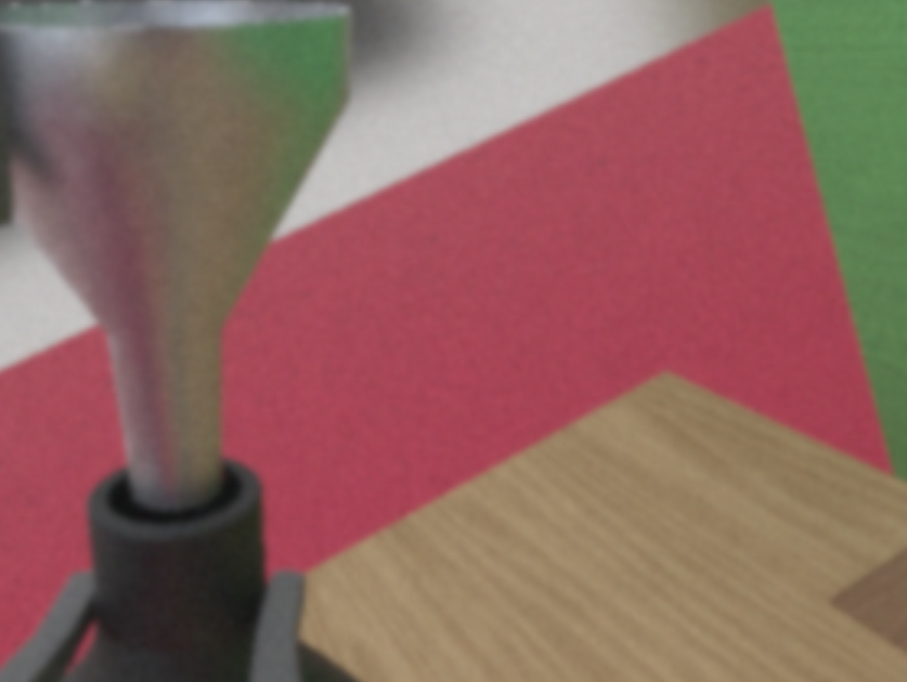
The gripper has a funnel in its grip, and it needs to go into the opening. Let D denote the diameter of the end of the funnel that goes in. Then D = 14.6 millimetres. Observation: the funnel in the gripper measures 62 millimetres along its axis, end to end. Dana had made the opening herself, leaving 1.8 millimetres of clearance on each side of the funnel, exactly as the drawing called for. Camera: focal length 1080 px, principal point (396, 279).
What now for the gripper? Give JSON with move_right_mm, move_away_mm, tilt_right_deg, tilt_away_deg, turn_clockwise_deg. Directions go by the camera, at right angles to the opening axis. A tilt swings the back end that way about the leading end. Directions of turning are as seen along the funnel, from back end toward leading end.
{"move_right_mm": -0.3, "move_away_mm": 0.4, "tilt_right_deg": 0, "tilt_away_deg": 0, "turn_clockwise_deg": 0}

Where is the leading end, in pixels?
(177, 487)

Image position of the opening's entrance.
(175, 490)

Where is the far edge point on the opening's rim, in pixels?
(173, 460)

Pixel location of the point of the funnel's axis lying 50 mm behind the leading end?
(150, 115)

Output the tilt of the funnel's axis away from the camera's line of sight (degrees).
62°

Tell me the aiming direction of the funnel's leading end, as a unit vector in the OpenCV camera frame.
[0.01, 0.95, 0.30]

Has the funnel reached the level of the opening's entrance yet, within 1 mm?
yes

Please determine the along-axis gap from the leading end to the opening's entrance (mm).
0.6 mm

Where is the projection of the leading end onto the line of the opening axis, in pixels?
(175, 486)

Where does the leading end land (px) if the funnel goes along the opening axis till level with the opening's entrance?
(178, 491)

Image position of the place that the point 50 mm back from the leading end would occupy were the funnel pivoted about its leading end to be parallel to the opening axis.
(151, 115)

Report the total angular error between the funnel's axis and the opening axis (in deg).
0°
